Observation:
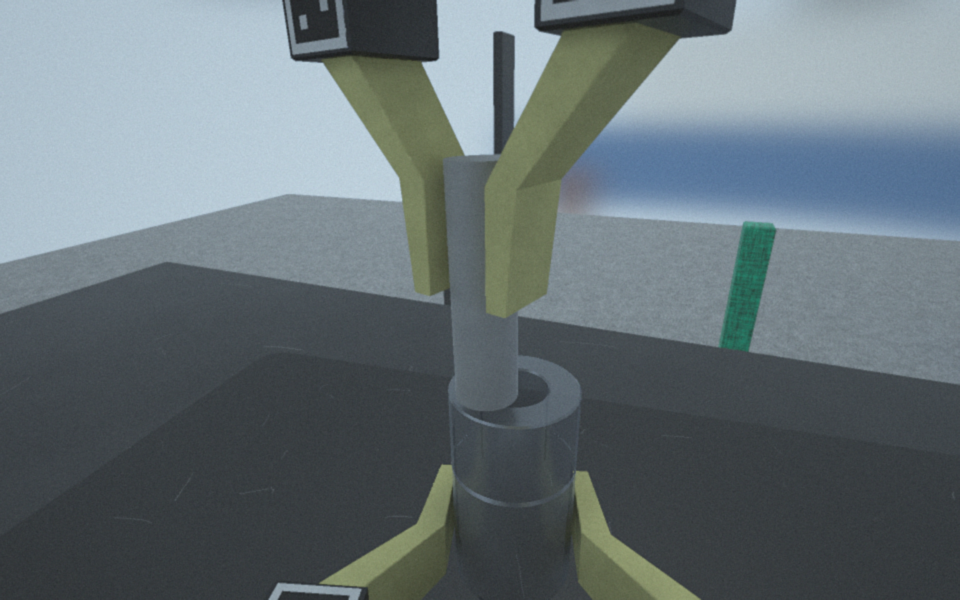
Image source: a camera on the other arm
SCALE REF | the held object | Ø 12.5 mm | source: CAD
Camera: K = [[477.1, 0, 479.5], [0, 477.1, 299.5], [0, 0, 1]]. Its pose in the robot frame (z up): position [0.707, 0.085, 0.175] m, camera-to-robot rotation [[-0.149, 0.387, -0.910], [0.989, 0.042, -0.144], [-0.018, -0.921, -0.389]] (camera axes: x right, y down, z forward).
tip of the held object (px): [486, 393]
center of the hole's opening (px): [514, 386]
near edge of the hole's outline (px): [515, 406]
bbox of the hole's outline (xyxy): [479, 368, 548, 406]
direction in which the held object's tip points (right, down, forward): [0.03, 0.93, 0.37]
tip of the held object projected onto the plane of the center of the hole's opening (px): [487, 405]
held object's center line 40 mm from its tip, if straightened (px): [484, 193]
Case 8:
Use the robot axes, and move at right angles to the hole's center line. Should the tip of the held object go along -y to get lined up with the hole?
no
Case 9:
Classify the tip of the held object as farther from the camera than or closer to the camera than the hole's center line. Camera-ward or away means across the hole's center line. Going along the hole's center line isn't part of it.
closer
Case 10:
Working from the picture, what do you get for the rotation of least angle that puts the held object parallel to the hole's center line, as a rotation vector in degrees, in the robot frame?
[-1, 0, 0]
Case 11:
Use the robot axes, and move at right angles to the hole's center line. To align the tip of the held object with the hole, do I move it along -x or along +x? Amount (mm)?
-x, 8.0 mm
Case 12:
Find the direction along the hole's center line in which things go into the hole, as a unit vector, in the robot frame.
[0.01, 0.00, -1.00]
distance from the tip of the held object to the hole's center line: 9.4 mm
